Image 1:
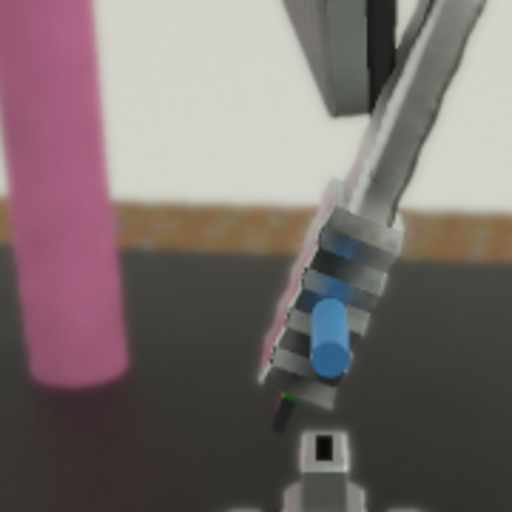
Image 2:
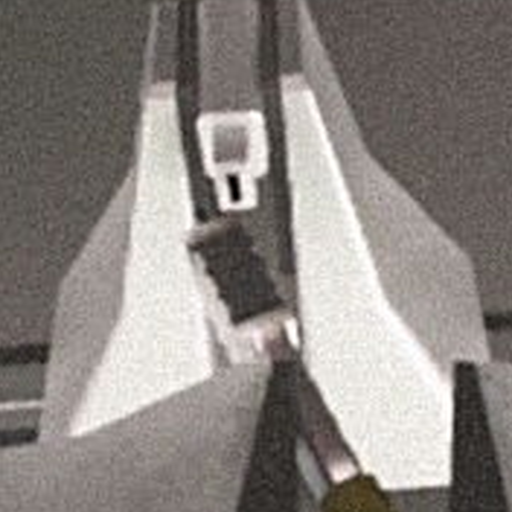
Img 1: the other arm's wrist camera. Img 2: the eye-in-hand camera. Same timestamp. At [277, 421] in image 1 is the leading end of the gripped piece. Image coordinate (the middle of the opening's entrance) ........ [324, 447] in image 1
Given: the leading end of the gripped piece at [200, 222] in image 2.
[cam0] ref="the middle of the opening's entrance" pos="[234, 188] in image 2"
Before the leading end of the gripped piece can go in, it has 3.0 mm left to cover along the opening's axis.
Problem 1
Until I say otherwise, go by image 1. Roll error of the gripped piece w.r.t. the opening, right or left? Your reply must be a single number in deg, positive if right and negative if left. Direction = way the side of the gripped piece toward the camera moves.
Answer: 0
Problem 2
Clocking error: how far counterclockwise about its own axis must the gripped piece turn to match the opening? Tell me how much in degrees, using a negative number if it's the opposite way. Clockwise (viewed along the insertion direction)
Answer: 0
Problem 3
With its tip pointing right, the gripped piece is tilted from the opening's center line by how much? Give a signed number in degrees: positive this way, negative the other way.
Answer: -22
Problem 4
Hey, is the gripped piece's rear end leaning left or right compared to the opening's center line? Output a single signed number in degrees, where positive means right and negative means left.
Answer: +22
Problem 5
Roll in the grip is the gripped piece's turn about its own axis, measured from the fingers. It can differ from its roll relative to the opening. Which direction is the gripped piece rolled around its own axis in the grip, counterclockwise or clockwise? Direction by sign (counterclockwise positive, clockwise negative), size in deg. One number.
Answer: 0
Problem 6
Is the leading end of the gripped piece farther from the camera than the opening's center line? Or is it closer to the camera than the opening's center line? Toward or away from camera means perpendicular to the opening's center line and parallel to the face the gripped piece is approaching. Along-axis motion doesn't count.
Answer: Closer
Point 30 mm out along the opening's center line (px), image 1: [324, 62]
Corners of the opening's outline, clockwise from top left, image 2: [225, 173], [239, 172], [243, 202], [230, 203]
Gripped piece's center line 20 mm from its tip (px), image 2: [277, 368]
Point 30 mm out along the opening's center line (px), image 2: [240, 441]
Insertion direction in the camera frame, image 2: [-0.08, -0.84, 0.54]
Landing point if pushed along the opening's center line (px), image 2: [200, 200]
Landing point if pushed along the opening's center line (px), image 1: [277, 455]
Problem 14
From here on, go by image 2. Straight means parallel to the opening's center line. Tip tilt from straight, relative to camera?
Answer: 3° away from the camera.
